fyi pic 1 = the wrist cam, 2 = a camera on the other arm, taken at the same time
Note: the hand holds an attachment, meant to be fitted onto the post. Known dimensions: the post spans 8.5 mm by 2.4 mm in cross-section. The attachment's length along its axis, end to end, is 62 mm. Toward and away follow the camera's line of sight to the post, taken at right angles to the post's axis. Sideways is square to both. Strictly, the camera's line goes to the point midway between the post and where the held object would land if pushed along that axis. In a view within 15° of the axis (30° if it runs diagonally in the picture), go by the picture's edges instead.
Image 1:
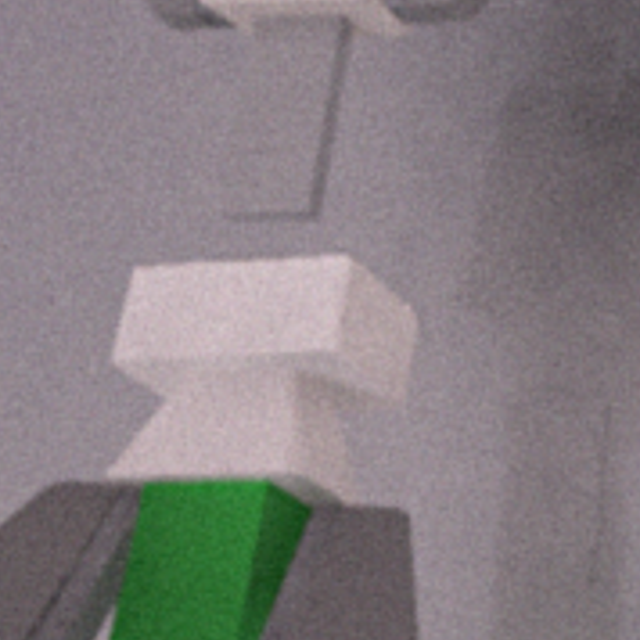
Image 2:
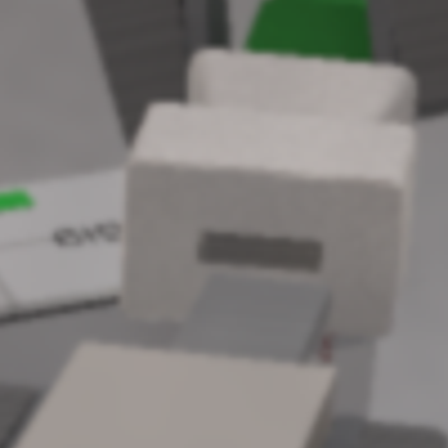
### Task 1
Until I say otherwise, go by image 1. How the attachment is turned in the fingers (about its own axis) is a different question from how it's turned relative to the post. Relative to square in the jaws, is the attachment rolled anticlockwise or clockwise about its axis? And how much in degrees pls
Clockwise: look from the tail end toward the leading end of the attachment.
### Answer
anticlockwise, 21°
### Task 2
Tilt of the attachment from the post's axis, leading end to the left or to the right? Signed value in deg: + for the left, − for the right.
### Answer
-1
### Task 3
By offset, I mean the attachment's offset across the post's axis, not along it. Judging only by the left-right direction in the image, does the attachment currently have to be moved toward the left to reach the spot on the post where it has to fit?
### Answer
Yes
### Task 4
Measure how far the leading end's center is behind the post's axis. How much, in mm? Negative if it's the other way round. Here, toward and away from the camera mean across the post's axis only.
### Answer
-1.1
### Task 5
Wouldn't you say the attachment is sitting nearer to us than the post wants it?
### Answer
Yes
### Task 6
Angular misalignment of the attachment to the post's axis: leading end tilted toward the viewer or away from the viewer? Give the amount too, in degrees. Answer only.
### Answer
away, 8°
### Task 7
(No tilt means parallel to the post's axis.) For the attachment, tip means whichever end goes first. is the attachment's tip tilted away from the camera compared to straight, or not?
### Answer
yes
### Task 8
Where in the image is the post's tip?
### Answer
(268, 216)
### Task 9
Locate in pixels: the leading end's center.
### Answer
(279, 291)
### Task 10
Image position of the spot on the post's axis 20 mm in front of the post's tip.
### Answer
(225, 452)
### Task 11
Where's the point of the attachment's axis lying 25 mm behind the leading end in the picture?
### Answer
(217, 591)
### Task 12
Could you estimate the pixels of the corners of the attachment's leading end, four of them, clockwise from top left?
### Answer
(129, 265), (351, 252), (422, 316), (212, 326)
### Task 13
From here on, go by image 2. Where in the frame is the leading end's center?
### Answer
(260, 251)
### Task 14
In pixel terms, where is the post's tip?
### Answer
(270, 294)
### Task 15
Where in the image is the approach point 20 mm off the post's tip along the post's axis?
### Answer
(328, 180)
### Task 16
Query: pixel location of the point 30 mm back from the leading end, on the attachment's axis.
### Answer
(325, 53)
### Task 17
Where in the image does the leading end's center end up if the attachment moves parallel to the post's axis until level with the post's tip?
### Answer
(239, 291)
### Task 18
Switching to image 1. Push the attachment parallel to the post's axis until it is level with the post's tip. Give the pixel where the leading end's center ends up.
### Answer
(292, 217)
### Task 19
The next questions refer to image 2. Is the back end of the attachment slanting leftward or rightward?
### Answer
It slants leftward.
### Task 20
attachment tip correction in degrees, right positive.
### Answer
-5
